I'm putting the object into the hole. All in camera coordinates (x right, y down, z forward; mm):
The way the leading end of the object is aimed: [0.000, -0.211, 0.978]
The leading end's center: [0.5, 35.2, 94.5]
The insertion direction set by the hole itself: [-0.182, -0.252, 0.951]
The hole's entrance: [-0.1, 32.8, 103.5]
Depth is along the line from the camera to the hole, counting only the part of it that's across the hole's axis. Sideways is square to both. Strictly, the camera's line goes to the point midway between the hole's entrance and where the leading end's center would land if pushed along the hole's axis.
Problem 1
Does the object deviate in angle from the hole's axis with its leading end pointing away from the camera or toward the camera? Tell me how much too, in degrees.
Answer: 5 degrees away
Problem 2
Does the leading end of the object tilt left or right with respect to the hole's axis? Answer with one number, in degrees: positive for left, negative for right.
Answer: -9
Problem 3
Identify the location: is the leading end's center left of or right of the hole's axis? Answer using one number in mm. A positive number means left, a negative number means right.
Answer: 1
